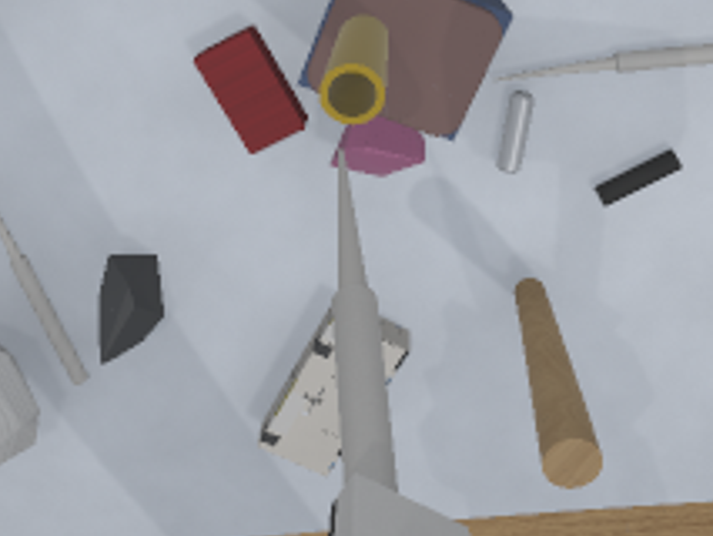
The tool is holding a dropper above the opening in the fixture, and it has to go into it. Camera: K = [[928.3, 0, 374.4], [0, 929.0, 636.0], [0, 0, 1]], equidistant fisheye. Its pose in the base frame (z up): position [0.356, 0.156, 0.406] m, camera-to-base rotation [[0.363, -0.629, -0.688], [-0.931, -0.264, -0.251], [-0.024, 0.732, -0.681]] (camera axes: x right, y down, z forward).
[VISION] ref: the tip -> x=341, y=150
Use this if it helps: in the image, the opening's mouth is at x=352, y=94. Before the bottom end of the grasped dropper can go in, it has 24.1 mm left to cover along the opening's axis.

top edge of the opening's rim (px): x=351, y=71
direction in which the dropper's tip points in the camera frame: [-0.07, -0.90, 0.43]
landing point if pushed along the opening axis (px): x=346, y=124
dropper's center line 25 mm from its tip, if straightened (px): x=334, y=183
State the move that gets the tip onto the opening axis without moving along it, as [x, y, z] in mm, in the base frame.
[8.2, 1.5, 0.0]
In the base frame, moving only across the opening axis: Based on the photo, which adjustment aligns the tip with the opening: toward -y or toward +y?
+y
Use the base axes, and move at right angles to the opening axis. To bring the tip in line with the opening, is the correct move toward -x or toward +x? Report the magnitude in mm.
8.2 mm +x
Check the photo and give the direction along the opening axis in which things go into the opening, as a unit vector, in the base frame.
[0.00, 0.00, -1.00]
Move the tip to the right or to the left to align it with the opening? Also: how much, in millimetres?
1.6 mm right
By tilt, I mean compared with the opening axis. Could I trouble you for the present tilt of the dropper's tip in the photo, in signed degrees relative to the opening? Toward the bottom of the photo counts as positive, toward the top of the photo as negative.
-17°
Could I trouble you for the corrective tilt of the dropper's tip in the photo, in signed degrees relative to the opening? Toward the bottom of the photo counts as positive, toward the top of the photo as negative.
+17°
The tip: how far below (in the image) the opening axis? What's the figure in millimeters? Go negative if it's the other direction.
8.2
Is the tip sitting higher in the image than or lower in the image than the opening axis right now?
lower
